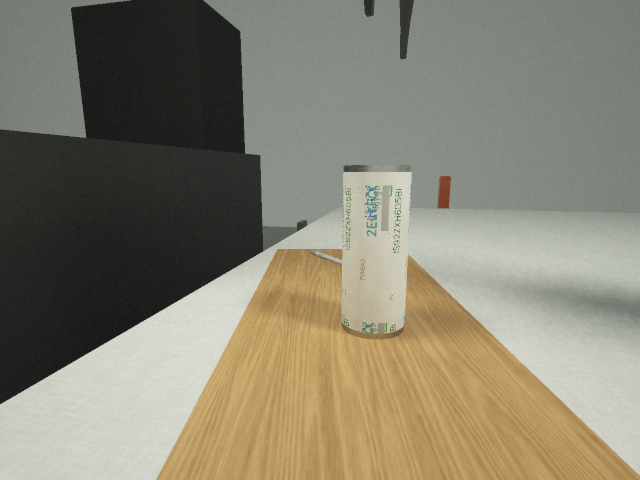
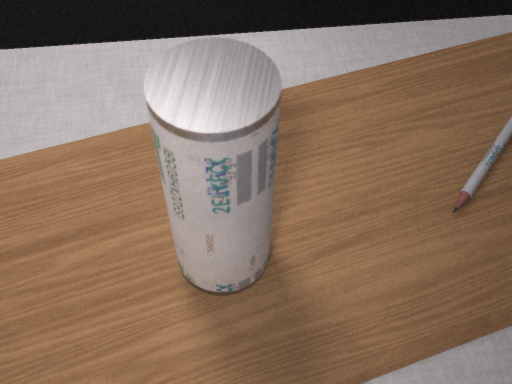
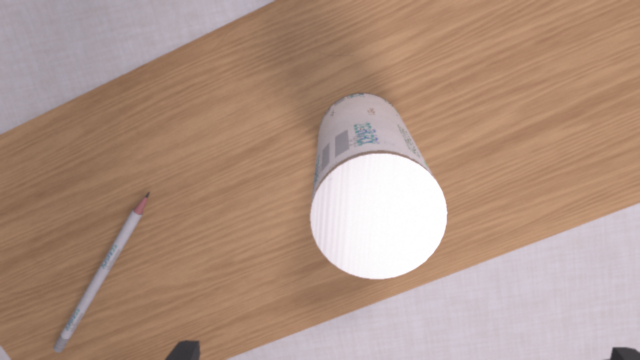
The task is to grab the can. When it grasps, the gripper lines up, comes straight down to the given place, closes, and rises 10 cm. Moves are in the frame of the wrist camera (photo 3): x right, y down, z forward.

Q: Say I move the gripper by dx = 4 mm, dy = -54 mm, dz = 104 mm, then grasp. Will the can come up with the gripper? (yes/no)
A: no

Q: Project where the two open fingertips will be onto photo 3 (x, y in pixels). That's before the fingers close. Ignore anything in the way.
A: [264, 143] and [486, 145]

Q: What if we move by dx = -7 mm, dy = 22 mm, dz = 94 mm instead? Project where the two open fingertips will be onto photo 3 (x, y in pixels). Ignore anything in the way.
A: [234, 329] and [467, 333]

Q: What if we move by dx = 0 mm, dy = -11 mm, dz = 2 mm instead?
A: [201, 296] and [607, 302]

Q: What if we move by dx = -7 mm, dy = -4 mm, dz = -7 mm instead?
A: [159, 338] and [593, 345]
